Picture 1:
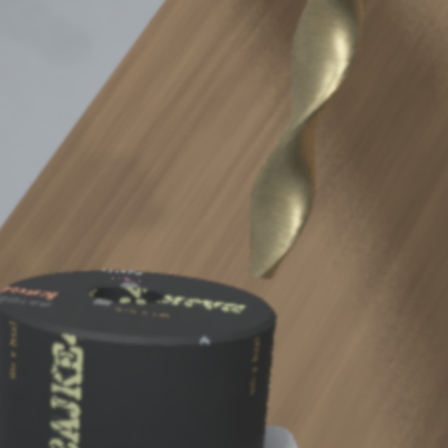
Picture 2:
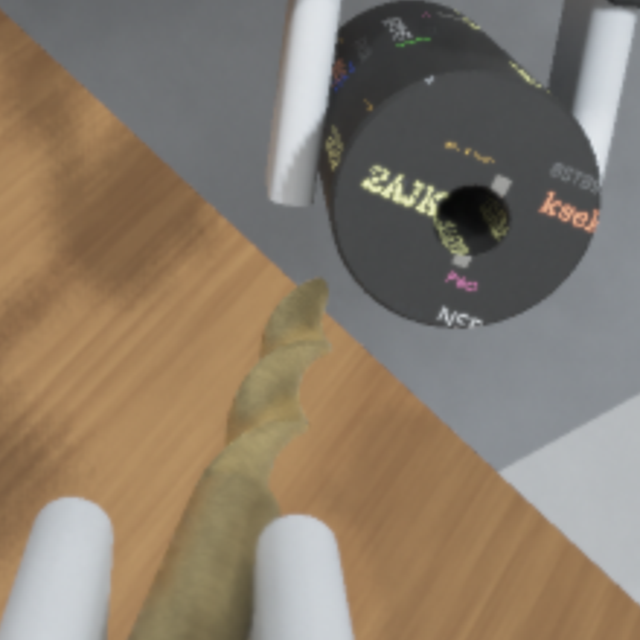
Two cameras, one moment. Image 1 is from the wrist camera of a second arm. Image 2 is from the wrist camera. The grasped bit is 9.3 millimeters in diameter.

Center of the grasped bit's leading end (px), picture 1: (260, 273)
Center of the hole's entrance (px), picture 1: (126, 293)
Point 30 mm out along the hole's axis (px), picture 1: (140, 62)
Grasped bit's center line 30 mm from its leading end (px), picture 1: (317, 75)
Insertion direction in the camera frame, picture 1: [-0.05, 0.98, 0.20]
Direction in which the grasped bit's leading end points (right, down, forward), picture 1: [-0.23, 0.95, 0.21]
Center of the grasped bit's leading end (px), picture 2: (310, 306)
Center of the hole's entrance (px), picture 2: (471, 221)
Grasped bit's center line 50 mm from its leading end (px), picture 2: (248, 476)
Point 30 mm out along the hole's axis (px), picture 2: (517, 302)
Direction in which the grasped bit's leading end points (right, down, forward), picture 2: [0.21, -0.32, 0.92]
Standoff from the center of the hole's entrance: 1.0 mm
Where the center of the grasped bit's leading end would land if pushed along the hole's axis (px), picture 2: (309, 304)
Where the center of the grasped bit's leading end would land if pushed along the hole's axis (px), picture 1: (260, 279)
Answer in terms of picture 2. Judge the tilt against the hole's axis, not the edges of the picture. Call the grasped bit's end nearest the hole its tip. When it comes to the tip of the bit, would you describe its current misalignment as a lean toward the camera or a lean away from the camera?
Away
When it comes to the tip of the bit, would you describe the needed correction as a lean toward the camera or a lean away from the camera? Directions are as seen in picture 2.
Toward
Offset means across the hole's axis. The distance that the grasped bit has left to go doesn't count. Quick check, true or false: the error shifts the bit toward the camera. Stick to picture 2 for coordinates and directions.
False
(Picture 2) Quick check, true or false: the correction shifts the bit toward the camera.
True
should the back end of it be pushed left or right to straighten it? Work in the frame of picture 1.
left
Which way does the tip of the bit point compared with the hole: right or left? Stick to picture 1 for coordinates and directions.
Left
